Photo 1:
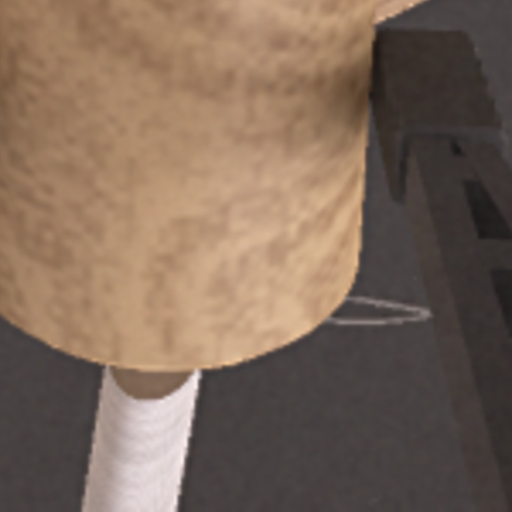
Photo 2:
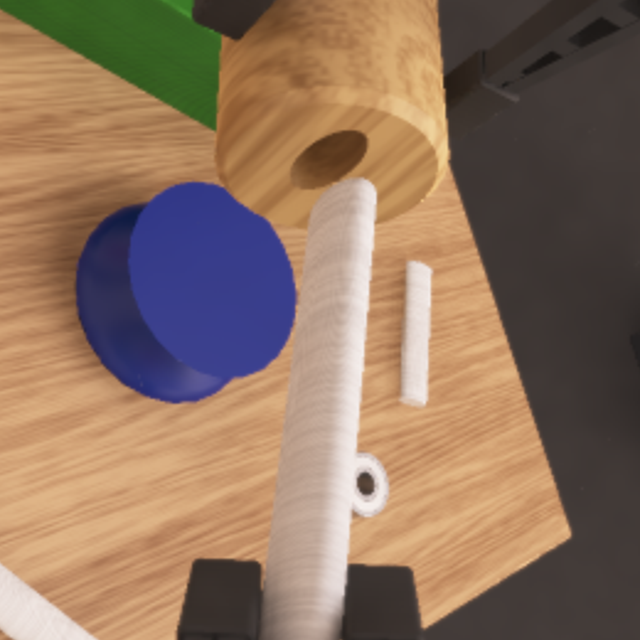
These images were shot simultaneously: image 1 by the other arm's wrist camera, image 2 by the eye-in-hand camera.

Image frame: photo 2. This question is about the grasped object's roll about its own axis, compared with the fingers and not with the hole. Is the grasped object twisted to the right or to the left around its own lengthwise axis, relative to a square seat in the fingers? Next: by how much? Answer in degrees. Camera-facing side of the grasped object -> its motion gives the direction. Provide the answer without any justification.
Right, 21°

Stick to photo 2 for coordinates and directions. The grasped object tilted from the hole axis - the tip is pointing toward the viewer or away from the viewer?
Away

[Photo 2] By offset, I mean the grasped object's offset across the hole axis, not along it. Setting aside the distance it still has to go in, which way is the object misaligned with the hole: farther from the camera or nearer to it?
Farther

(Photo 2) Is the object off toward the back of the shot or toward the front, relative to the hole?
Toward the back

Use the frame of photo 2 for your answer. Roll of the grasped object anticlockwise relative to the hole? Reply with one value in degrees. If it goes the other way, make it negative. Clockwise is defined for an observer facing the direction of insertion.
12

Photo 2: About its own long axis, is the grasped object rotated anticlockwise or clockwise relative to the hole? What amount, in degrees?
Anticlockwise, 12°

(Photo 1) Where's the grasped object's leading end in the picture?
[157, 339]

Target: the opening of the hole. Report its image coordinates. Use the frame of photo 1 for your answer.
[132, 259]

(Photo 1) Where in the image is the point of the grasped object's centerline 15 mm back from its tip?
[136, 464]

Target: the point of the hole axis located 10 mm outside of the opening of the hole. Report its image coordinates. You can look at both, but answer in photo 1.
[129, 346]

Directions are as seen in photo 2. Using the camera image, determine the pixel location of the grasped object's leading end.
[342, 210]

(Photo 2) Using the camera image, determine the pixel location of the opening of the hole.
[327, 161]

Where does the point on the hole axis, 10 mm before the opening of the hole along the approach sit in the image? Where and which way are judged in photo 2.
[328, 209]

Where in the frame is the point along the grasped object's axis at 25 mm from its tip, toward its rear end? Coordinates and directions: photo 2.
[328, 338]

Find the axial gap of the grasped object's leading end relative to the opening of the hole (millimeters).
9 mm

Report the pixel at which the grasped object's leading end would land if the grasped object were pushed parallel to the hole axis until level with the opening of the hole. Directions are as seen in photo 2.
[341, 166]

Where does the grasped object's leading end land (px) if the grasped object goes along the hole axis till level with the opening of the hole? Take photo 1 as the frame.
[160, 261]

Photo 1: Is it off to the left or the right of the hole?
right

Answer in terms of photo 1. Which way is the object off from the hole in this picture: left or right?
right
